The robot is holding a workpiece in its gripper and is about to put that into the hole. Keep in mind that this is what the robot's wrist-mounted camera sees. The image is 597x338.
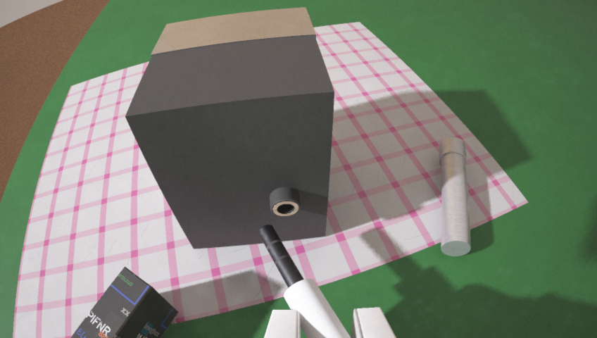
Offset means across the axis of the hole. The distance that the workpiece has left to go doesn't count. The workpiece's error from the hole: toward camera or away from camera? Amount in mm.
Away from camera, 7 mm.
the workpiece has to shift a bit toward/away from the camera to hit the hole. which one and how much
toward, 7 mm
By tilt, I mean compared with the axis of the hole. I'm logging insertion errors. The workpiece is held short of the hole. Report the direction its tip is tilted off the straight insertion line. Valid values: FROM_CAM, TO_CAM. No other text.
FROM_CAM
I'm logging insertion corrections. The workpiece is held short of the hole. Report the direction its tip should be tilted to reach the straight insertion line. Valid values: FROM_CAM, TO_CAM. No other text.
TO_CAM
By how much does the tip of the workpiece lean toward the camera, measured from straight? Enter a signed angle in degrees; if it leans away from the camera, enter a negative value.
-5°
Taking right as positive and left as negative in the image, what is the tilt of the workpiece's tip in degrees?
-21°
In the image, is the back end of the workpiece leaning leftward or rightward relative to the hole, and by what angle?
Rightward, 21°
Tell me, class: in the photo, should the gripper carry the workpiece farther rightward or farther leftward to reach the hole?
It should carry it farther rightward.
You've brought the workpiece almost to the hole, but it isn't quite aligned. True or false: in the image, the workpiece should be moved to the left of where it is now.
False
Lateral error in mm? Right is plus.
-9 mm
